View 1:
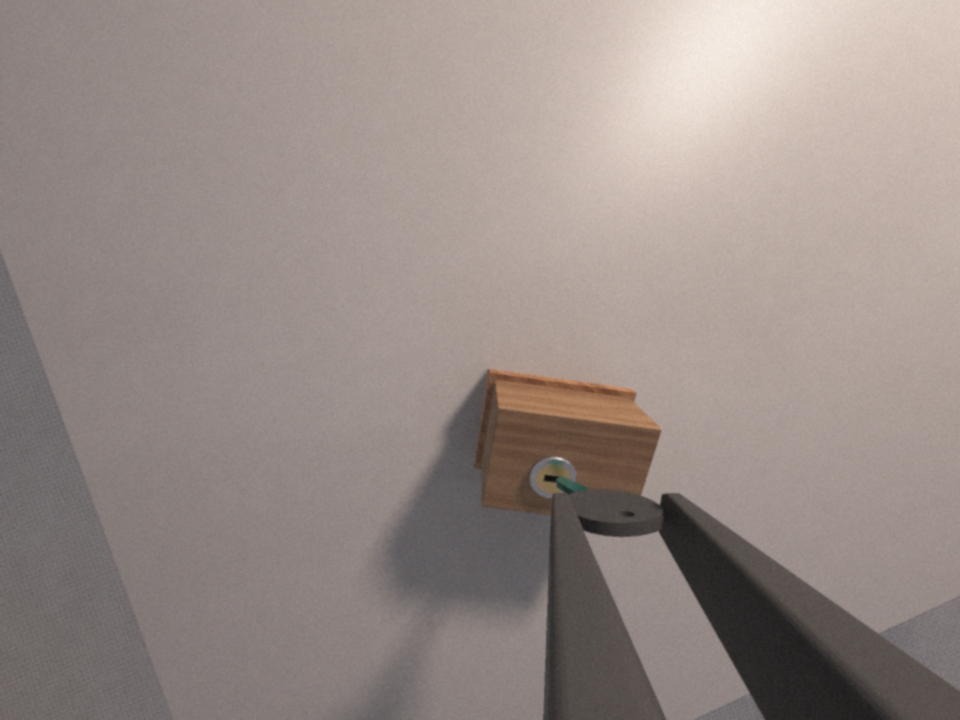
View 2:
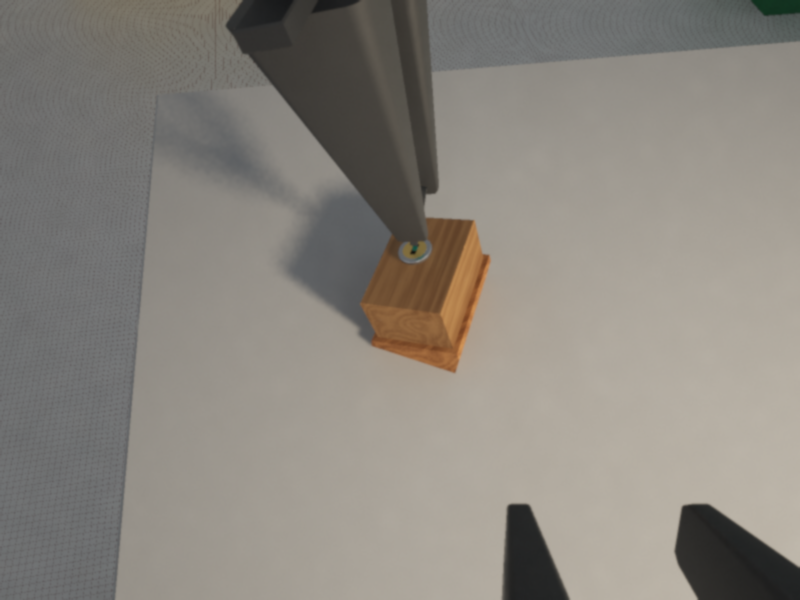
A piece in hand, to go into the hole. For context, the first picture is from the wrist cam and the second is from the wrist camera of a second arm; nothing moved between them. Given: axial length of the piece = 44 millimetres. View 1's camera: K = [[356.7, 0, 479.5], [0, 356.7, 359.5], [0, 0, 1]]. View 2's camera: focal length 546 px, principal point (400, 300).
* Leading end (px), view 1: (561, 480)
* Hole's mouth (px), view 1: (553, 479)
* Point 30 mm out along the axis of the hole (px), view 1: (573, 540)
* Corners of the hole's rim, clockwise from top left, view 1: (544, 474), (563, 476), (561, 483), (543, 481)
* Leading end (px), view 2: (414, 249)
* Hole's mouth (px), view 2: (414, 249)
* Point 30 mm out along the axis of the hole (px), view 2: (398, 206)
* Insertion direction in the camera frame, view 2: [0.27, 0.60, 0.76]
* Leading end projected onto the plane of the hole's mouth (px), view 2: (416, 252)
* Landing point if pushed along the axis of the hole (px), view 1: (559, 476)

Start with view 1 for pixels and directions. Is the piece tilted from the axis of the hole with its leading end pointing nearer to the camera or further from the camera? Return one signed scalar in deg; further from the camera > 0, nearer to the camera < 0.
15

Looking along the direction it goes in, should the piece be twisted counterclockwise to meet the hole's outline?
No.

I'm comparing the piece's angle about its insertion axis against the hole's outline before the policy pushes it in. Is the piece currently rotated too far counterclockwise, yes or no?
Yes.

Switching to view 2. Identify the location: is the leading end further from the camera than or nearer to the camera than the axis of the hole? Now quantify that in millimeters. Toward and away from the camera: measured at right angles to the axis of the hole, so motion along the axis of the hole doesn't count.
Nearer, 3 mm

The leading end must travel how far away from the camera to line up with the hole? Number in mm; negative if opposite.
3
